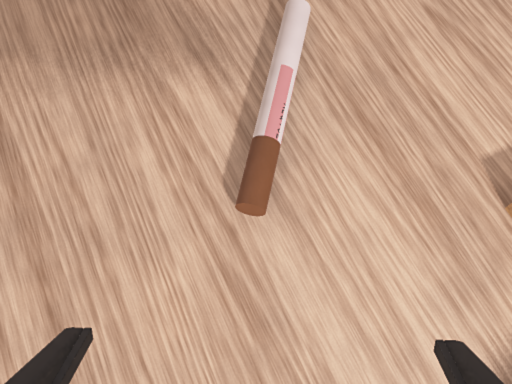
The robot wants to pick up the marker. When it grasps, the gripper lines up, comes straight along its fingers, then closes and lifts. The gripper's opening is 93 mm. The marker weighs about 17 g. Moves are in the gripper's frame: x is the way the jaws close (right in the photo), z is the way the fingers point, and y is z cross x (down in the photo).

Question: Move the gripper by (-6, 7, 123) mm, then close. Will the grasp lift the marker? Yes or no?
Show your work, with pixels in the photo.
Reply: Open fingertips: (167, 193) and (344, 198)
Their height above the table: 6 mm
Way in: clear.
The fingers overlap it by 13 mm from their tips.
Width at the pads: 17 mm
Once gripped, the pads press on it about 10° from head-on.
Weight: about 17 g
Center of mass: (276, 99)
The pads can hold that.
Answer: Yes

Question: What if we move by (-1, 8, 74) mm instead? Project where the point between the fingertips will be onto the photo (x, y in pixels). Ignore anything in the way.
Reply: (262, 240)

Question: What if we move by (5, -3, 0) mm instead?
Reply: (280, 331)
